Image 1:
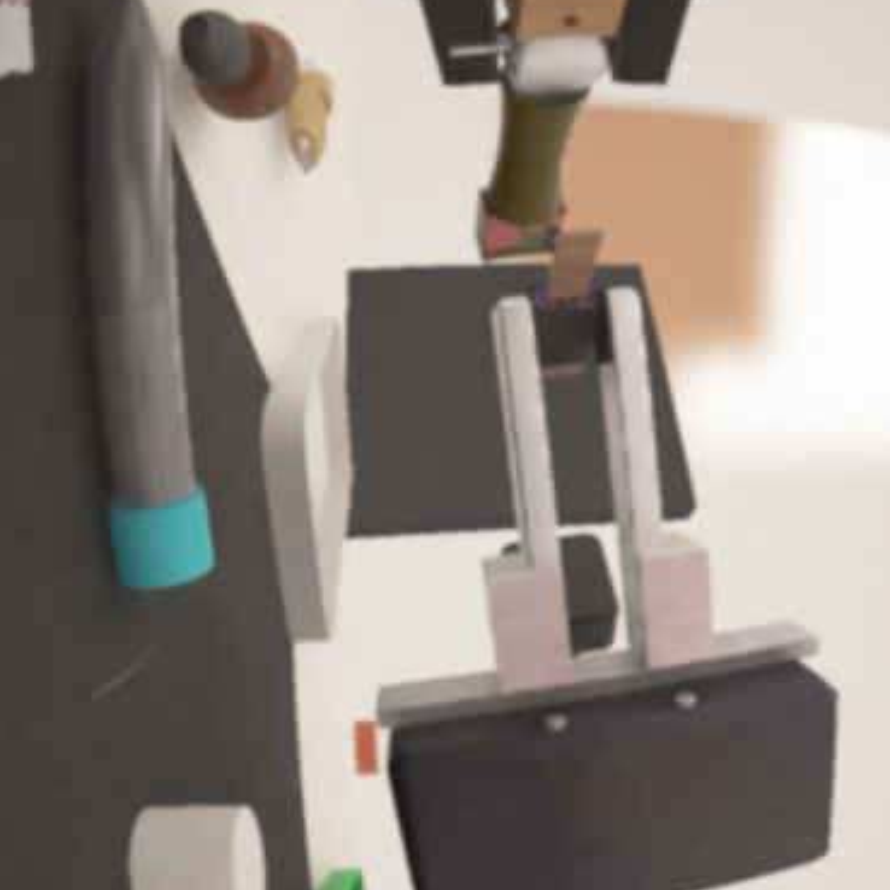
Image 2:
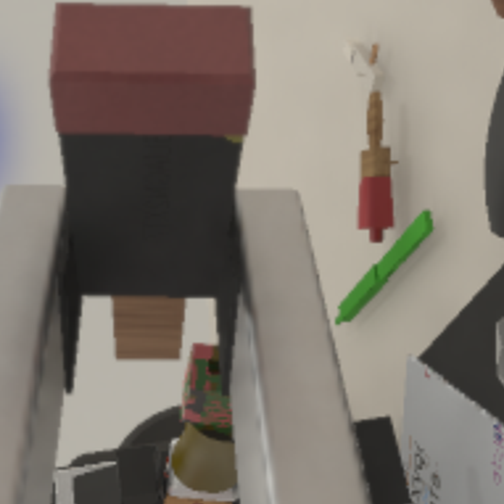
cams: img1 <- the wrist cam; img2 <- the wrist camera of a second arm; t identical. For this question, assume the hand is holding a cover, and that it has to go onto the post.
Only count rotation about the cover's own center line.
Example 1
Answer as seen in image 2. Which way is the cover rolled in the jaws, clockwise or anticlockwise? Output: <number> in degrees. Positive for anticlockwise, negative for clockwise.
-13

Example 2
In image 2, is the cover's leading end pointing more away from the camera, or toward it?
toward
